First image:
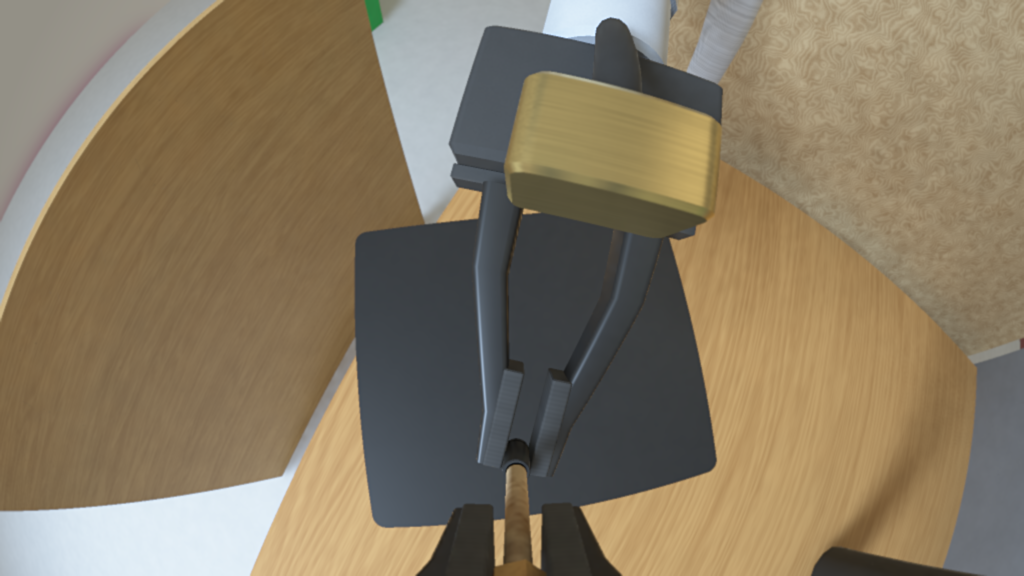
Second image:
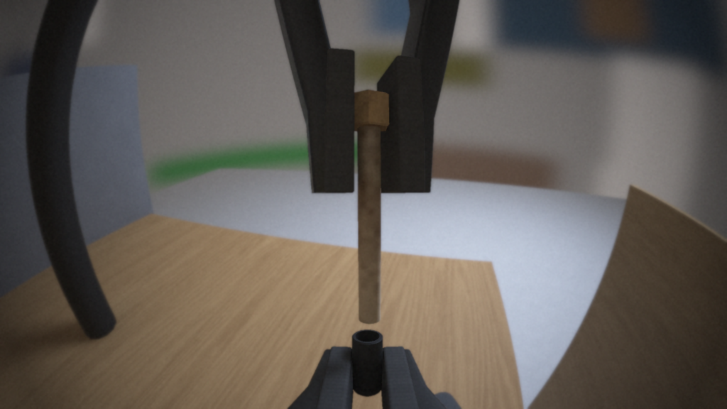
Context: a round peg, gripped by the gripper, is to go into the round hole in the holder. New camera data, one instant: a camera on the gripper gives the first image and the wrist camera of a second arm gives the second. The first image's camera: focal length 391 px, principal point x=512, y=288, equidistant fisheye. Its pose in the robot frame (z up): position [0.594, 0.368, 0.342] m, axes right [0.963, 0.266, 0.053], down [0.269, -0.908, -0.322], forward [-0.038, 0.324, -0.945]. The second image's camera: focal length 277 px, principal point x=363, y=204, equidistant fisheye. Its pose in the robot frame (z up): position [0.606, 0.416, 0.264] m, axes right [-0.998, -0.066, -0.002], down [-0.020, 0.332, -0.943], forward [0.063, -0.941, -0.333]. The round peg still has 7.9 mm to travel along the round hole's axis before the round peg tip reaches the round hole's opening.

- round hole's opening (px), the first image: x=516, y=472
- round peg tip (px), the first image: x=516, y=473
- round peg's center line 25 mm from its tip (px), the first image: x=517, y=508
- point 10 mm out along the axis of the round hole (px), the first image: x=516, y=484
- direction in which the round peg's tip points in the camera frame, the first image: [0.00, 0.04, 1.00]
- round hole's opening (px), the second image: x=367, y=335
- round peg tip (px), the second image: x=369, y=319
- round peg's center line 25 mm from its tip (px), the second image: x=369, y=241
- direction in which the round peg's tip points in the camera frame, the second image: [0.01, 1.00, 0.04]
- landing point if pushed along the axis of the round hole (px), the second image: x=369, y=340
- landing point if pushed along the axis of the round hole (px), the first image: x=516, y=464

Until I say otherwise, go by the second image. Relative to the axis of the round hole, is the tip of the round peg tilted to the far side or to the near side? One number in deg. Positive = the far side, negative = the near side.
1

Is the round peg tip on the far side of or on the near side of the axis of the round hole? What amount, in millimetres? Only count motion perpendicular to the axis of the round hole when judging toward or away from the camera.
3 mm to the near side

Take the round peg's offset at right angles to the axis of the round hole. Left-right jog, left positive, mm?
1 mm

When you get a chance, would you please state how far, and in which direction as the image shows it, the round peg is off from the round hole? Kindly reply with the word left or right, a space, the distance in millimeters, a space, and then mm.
right 1 mm
